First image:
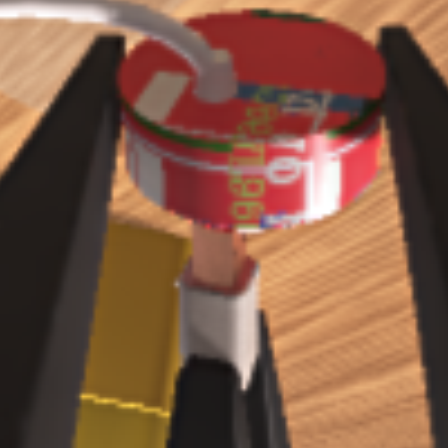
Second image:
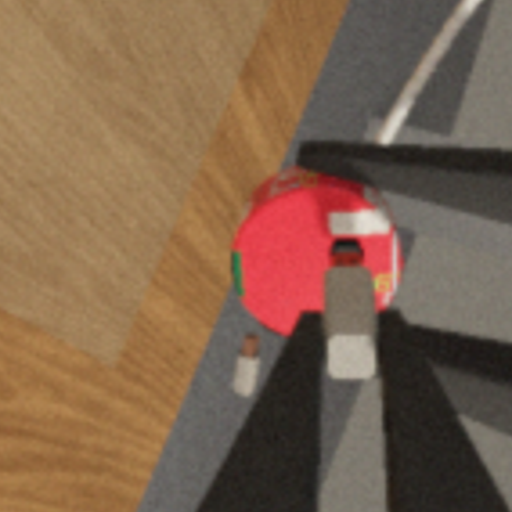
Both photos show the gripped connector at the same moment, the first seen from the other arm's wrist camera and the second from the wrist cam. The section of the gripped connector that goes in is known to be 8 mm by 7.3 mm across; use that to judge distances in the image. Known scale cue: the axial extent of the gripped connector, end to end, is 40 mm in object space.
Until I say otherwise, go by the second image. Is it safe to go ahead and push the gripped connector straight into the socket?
Yes. It's lined up and straight, so push it straight in.
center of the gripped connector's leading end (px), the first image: (218, 213)
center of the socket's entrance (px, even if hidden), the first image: (217, 177)
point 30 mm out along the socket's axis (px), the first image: (220, 317)
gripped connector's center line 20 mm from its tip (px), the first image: (218, 305)
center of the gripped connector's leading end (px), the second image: (346, 265)
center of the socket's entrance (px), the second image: (346, 252)
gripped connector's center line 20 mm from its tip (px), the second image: (349, 307)
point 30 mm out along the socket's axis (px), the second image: (348, 315)
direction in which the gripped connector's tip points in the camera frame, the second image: [0.10, -0.42, 0.90]
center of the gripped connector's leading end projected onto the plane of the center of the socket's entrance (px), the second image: (346, 252)
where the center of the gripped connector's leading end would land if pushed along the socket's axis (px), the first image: (217, 177)
